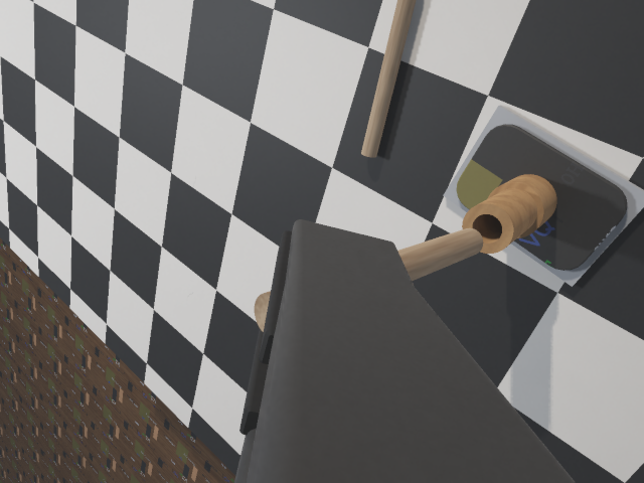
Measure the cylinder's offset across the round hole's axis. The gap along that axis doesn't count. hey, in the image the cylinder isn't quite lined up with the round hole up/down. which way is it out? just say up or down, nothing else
up

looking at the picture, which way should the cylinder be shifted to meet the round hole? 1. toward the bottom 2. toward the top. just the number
1

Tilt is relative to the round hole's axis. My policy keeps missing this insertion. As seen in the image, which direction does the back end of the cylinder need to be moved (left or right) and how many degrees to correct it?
Right, 4.7 degrees

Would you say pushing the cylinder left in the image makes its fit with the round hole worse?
No

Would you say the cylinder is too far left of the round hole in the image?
No

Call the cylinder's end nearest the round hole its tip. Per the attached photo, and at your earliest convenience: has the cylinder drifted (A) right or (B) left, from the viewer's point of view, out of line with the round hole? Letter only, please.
A

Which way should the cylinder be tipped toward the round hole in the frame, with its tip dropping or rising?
rising

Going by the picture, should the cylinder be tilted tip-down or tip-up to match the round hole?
tip-up

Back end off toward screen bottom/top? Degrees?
Toward screen top, 4.5°
